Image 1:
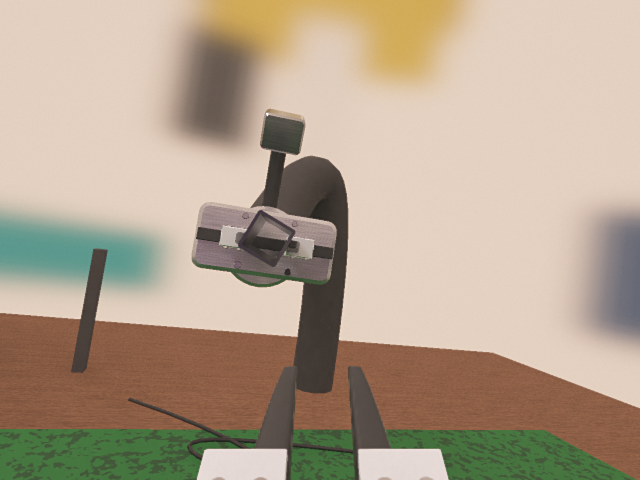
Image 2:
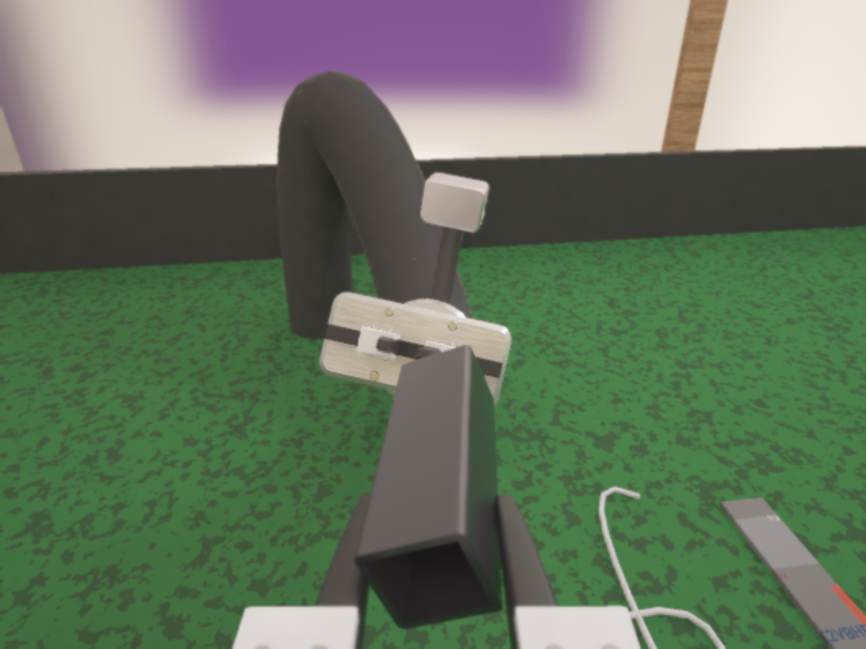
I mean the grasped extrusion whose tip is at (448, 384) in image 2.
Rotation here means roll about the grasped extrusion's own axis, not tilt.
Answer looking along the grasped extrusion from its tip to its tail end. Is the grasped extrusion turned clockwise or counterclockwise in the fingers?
clockwise
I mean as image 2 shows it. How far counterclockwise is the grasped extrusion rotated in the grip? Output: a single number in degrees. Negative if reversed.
22
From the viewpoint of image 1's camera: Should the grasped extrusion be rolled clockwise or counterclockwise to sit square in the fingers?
counterclockwise
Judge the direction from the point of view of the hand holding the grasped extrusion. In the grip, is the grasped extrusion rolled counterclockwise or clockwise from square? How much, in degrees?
22° counterclockwise
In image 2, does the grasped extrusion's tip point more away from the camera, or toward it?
away
